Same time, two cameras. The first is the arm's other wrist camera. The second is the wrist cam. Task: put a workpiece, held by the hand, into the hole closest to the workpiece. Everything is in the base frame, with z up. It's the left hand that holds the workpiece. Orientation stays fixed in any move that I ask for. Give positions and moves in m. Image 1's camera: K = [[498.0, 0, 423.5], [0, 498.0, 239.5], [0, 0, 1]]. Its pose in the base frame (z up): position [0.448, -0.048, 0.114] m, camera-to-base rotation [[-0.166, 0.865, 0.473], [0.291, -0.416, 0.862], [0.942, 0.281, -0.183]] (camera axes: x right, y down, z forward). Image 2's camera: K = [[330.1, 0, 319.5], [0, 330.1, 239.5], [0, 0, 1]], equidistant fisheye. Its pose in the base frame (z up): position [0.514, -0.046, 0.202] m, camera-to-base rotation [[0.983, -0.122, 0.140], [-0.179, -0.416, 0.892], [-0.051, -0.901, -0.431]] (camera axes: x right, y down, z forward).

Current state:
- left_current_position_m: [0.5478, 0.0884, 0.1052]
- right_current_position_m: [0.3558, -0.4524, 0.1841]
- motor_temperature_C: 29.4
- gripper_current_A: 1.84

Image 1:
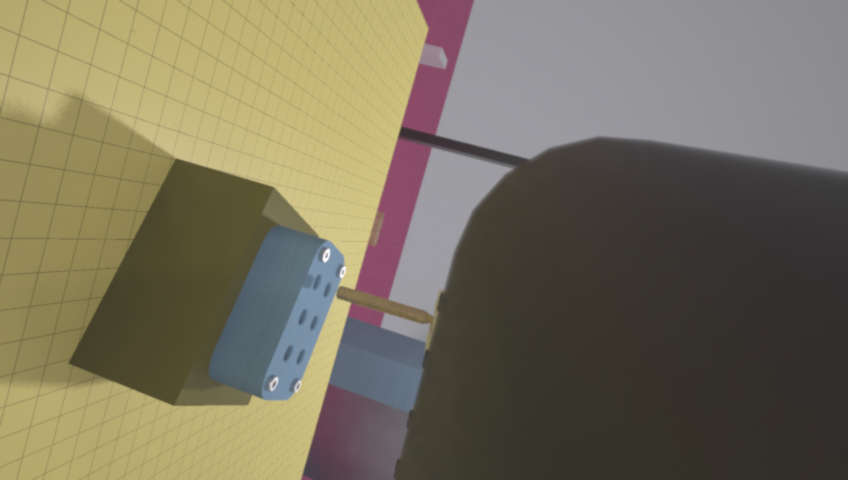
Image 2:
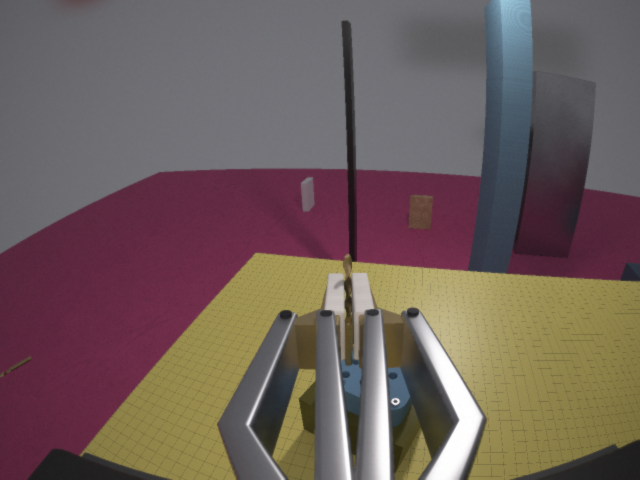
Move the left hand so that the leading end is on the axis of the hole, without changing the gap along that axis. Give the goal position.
[0.5455, 0.0869, 0.1052]
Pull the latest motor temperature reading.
29.4 C
